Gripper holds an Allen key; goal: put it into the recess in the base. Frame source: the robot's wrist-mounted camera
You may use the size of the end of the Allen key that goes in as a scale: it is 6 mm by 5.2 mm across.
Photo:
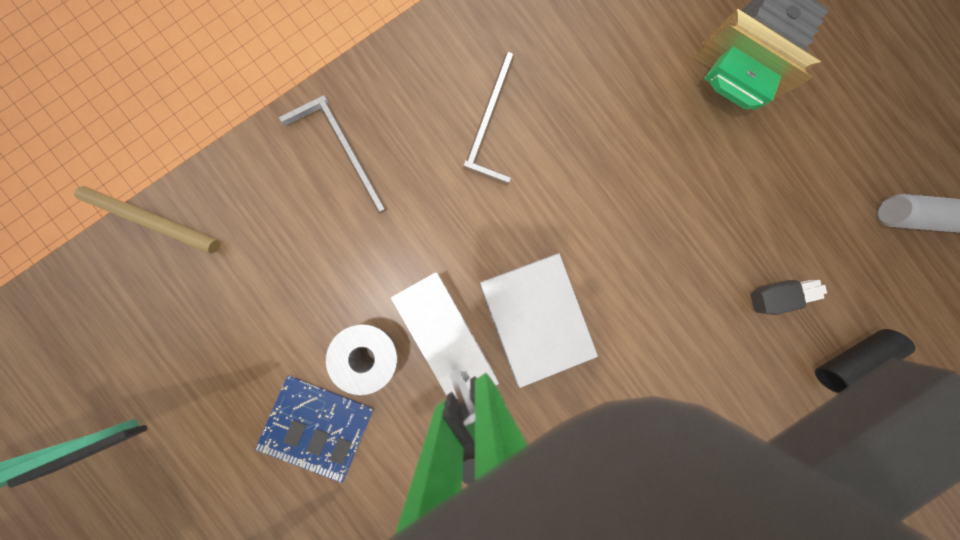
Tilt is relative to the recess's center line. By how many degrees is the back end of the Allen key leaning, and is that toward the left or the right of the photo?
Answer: 4°, toward the right.

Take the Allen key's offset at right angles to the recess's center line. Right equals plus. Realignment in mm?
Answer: 3.5 mm

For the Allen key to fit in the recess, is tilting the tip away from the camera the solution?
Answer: No

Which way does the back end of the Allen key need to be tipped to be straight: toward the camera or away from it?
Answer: The back end needs to be tipped away from the camera.

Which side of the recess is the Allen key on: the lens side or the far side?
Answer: the lens side

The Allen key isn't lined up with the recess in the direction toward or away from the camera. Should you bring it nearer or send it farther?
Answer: Farther
